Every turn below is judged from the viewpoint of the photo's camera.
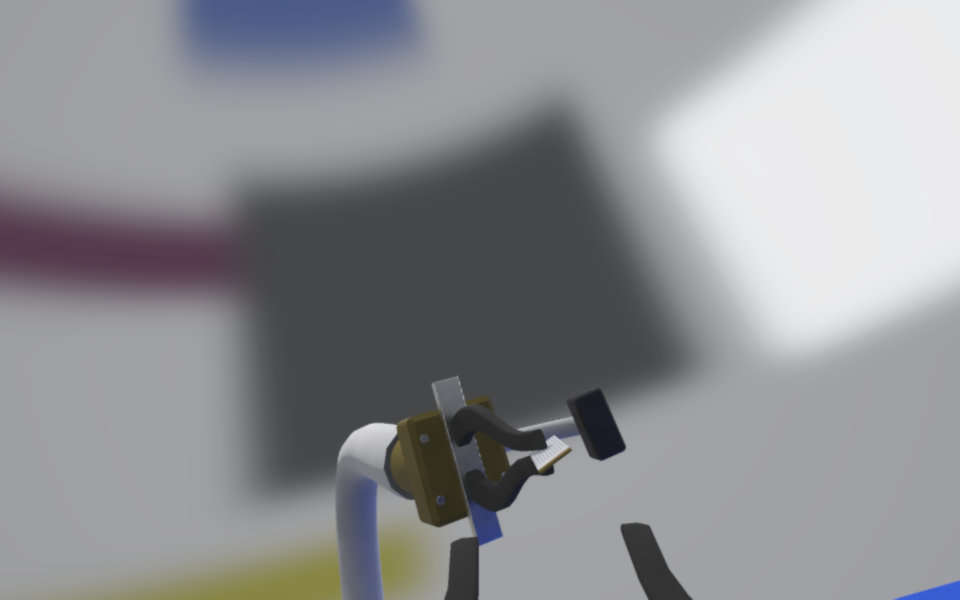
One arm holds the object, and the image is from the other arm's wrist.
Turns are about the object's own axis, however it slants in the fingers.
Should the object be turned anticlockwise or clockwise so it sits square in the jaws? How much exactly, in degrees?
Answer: 19° clockwise
